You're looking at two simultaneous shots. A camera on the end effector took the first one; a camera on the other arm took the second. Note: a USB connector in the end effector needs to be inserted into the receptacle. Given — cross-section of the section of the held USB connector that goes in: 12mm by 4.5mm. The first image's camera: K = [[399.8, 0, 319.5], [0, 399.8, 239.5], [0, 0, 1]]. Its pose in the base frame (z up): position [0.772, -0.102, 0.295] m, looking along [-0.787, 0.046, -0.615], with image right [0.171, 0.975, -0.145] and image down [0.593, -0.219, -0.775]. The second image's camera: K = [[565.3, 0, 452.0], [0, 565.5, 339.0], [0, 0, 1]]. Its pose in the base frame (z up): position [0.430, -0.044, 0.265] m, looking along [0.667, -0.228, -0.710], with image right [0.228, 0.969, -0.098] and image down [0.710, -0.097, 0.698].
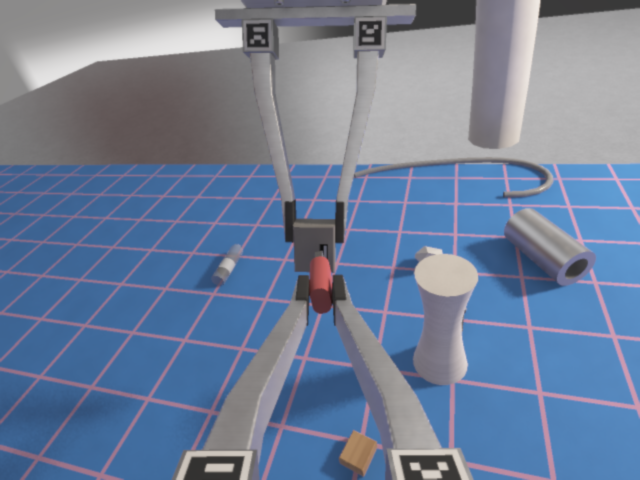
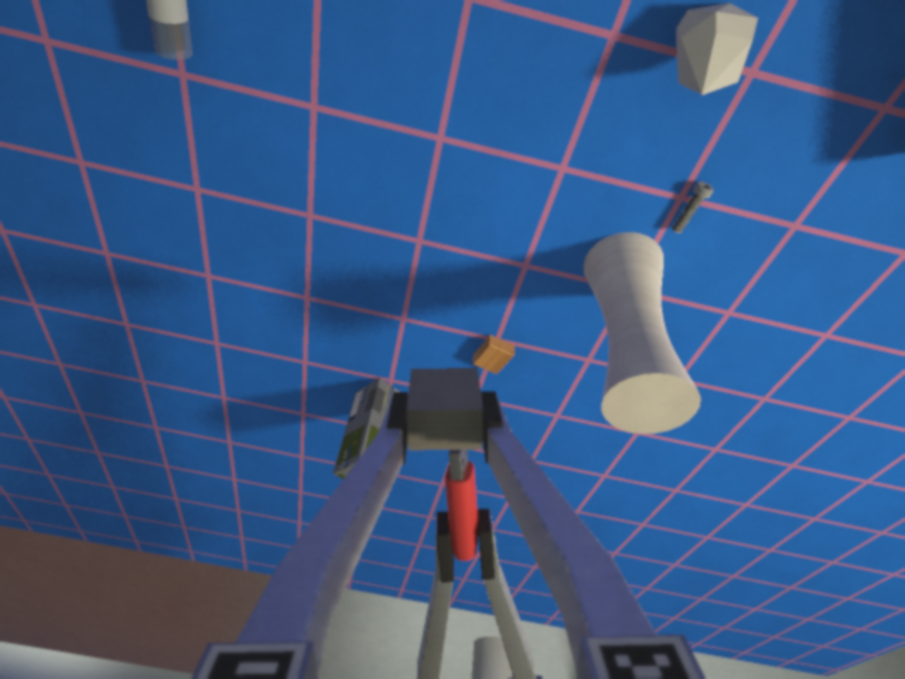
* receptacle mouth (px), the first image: (323, 253)
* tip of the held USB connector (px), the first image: (320, 260)
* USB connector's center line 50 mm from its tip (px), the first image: (320, 300)
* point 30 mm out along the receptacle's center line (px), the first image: (320, 273)
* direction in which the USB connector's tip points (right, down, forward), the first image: [0.00, -0.31, 0.95]
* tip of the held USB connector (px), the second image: (457, 444)
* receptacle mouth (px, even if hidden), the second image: (460, 423)
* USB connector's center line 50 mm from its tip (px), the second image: (465, 547)
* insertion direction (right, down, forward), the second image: [0.00, -0.91, -0.41]
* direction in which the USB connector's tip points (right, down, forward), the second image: [-0.07, -0.91, -0.40]
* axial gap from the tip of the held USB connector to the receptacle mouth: 9.6 mm
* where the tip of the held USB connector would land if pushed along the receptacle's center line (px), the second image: (457, 421)
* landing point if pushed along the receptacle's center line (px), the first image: (321, 255)
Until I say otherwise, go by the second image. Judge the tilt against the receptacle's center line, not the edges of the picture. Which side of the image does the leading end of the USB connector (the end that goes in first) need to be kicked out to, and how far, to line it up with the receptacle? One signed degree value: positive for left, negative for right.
-3.9°
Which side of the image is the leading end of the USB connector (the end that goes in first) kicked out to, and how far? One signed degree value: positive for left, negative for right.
3.9°
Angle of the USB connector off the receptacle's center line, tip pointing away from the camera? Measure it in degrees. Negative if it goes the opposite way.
0.0
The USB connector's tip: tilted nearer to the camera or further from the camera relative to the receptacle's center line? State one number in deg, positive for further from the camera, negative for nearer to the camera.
0.0
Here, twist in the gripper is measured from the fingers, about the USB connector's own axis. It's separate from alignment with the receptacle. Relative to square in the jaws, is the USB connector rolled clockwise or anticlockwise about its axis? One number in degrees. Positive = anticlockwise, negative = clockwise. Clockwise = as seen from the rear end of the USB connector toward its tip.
12.0
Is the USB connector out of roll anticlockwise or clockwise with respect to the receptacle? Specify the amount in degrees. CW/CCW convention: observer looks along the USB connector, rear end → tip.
anticlockwise, 12.0°
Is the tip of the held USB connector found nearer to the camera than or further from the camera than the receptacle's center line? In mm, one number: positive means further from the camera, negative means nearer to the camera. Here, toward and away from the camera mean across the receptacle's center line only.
0.9
